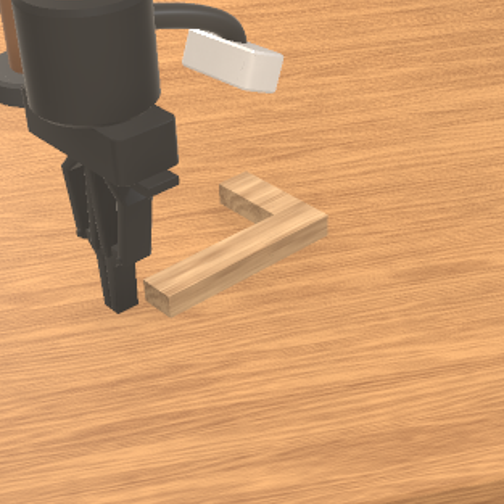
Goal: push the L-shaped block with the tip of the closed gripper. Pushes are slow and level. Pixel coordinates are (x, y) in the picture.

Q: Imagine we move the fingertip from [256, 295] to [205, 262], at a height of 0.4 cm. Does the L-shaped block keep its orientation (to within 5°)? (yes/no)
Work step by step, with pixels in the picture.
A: In the picture, it goes mostly left.
The center of mass is at [246, 239].
The push's line passes below the center of mass.
Pushing left, below the center of mass, turns it clockwise.
Answer: no
